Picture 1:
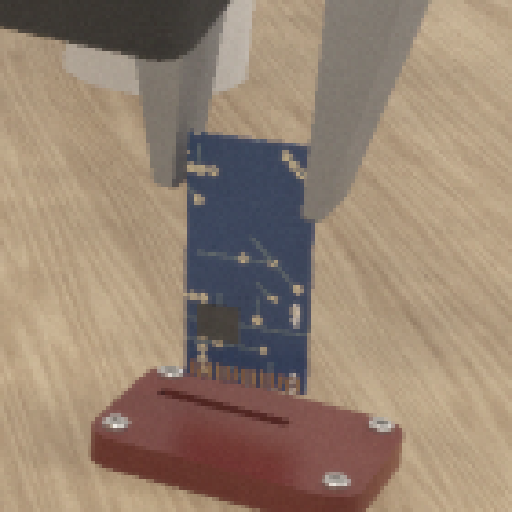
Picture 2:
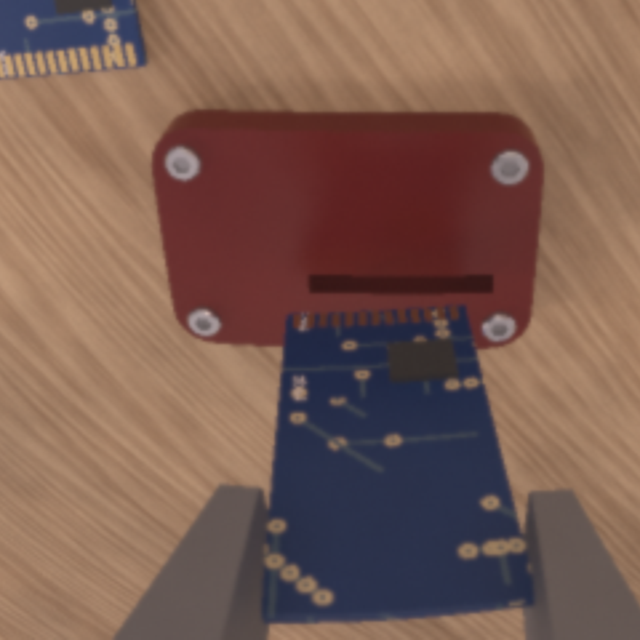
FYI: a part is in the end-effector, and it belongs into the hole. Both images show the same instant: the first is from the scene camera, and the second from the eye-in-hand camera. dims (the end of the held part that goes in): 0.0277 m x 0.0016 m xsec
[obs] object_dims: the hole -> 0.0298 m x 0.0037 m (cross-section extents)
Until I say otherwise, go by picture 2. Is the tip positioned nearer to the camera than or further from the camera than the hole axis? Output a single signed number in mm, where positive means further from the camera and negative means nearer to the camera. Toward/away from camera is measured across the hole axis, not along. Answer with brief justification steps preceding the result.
Picture 2: tip at (376, 313), hole at (400, 285)
Picture 1: tip at (244, 383), hole at (223, 407)
Let g be the gap along the axis, d the offset away from picture 2's camera, and s the offset to the right in picture 2
s ≈ -3.8 mm
In picture 2 it looks 4.6 mm out along the axis: 0.58 g + 0.82 d + 0.02 s = 4.6
In picture 1 it looks 5.5 mm out along the axis: 0.9 g + 0.41 d + 0.15 s = 5.5
Solving: g = 6.1 mm, d = 1.4 mm
Final answer: +1.4
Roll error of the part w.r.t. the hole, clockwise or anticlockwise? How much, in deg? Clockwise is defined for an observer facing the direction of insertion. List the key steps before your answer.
Across its tip, its midline runs from (287, 317) to (465, 307)
Matched to the hole, that would run from (286, 315) to (465, 310)
So it's rolled about 2° anticlockwise
Final answer: Anticlockwise, 2 deg
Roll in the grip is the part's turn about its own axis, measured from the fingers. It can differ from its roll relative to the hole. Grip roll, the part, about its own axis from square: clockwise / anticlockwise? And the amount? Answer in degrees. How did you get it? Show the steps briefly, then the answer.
Across its tip, its midline runs from (287, 317) to (465, 307)
Square in the fingers, that would run from (287, 315) to (465, 309)
So it's rolled about 1° anticlockwise
Final answer: Anticlockwise, 1 deg
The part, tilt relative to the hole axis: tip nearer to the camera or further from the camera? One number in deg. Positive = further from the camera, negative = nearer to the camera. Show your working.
Tip at (376, 313)
50 mm back along its center line: (396, 571)
If it were straight, that would be at (365, 580)
The difference has a component of 8.3 px nearer to the camera
At about 4.86 px/mm, that's 8.3 / 4.86 = 1.7 mm
Its back end leans asin(1.7 / 50) = 2° that way, so its tip points further from the camera
Final answer: +2
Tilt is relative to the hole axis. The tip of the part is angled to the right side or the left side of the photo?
It is angled to the left side.
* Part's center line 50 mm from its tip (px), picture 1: (251, 166)
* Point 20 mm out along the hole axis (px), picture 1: (232, 323)
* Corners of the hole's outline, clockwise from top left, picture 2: (307, 274), (493, 274), (492, 293), (308, 292)
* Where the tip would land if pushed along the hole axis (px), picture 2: (377, 291)
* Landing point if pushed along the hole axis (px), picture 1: (242, 409)
